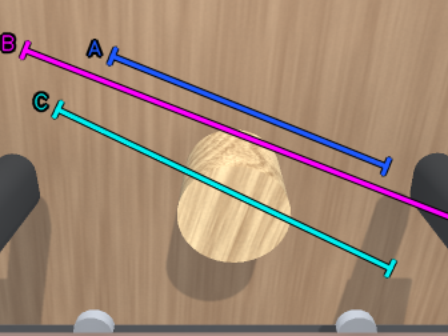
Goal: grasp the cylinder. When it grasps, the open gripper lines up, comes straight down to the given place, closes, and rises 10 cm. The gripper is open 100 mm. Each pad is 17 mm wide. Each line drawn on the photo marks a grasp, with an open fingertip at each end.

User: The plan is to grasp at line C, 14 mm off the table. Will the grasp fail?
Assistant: No.
